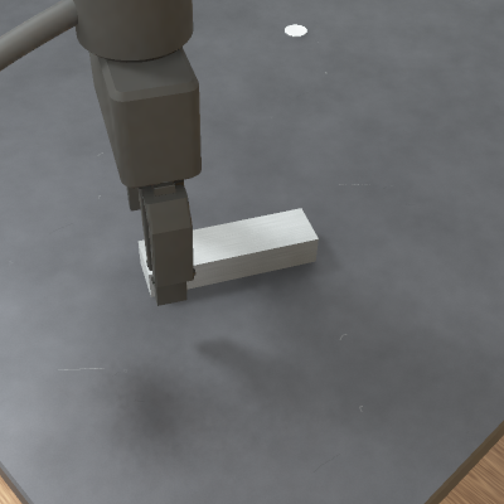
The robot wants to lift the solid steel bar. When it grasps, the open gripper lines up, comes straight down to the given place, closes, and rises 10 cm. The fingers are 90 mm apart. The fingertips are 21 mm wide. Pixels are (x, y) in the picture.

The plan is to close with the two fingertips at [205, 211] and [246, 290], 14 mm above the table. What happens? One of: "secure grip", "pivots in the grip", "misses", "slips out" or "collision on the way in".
secure grip
